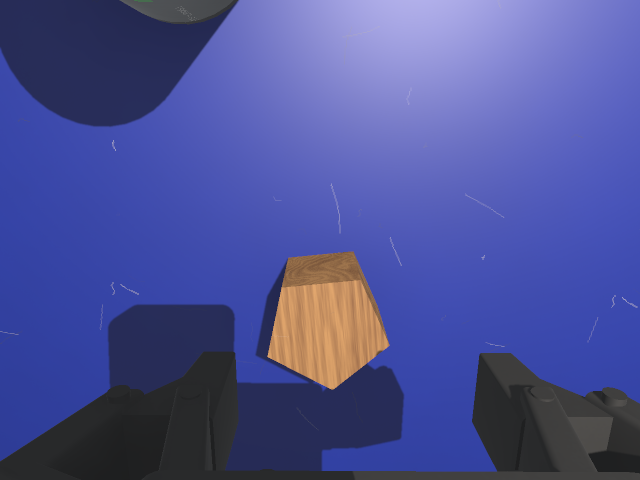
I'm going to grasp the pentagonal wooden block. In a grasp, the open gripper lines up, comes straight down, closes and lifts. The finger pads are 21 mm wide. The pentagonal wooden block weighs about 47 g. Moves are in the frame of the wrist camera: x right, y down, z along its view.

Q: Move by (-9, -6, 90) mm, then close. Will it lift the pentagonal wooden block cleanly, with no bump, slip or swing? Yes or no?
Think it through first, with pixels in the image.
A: Open fingertips: (254, 312) and (390, 312)
Their height above the table: 26 mm
Way in: clear.
The fingers overlap it by 16 mm from their tips.
Width at the pads: 53 mm
Once gripped, the pads press on it about 5° from head-on.
Weight: about 47 g
Center of mass: (325, 312), 3 mm horizontally from the middle of where it's gripped
The pads can hold that.
Answer: Yes
